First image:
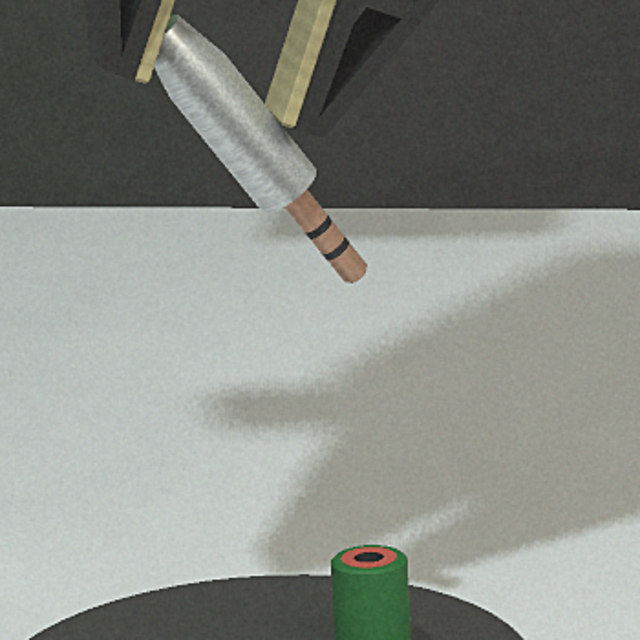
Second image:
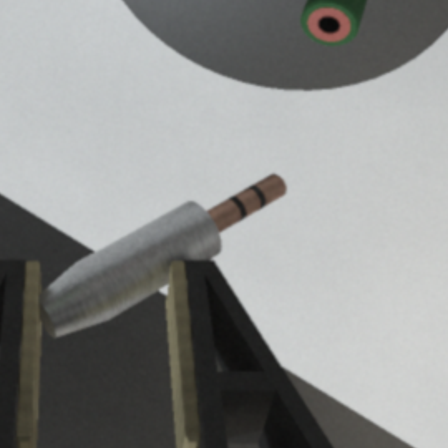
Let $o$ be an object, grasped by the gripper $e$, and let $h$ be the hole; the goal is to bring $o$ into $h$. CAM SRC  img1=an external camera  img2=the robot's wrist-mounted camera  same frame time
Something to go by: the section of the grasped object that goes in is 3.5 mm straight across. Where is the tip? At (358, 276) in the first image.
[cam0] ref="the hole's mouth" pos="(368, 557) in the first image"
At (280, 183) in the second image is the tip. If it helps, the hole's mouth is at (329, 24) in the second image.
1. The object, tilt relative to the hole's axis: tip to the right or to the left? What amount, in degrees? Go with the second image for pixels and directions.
34 deg right
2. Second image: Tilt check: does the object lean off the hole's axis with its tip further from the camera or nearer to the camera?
nearer
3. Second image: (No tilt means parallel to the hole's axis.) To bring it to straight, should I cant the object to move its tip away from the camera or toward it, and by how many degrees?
Tip away from the camera, 2°
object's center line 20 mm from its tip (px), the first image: (258, 152)
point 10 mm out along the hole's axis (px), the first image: (364, 482)
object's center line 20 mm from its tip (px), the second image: (166, 248)
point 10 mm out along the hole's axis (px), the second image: (316, 62)
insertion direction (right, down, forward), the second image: [0.38, -0.67, 0.64]
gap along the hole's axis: 36.6 mm
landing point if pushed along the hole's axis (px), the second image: (332, 25)
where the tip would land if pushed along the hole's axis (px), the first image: (372, 557)
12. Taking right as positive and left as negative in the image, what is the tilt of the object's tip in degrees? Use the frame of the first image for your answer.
33°
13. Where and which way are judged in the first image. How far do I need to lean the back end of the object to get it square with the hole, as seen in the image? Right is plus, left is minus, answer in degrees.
33°
